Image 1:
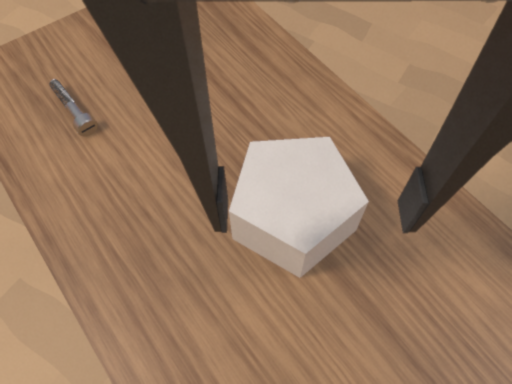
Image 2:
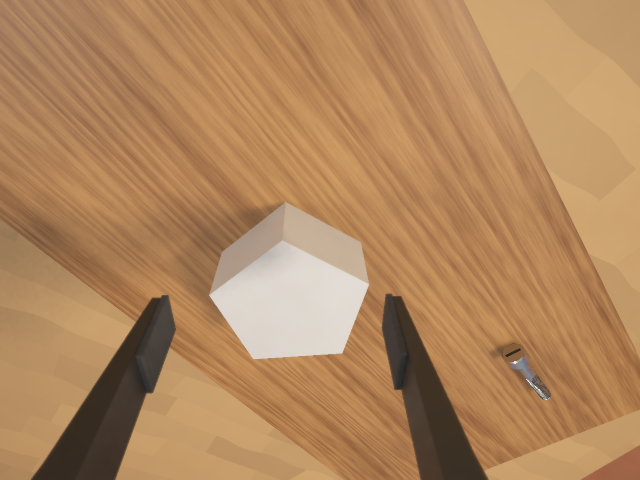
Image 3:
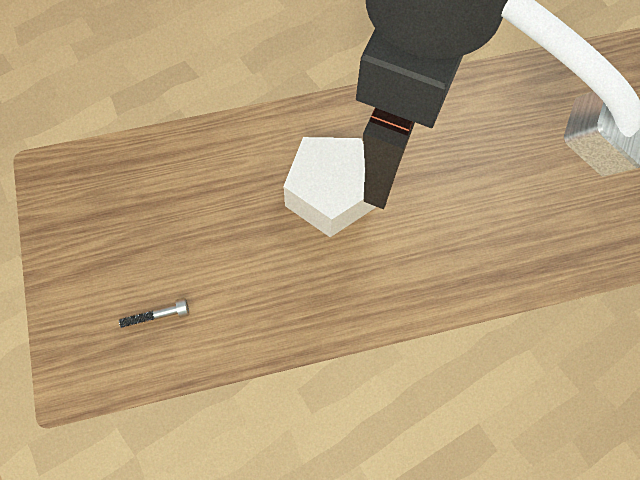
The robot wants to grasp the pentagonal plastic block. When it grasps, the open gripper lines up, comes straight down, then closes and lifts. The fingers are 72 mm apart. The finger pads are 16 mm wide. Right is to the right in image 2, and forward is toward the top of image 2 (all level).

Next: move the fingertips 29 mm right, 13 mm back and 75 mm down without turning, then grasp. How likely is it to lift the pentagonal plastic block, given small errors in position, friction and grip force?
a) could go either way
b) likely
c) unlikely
c
